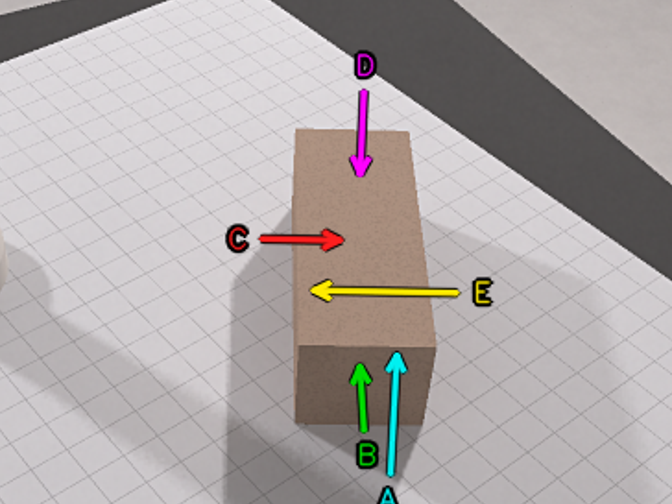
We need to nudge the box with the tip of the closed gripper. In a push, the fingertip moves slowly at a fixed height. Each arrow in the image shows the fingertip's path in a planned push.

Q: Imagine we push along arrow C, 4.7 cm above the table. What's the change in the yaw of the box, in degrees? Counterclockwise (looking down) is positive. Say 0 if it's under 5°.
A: 0
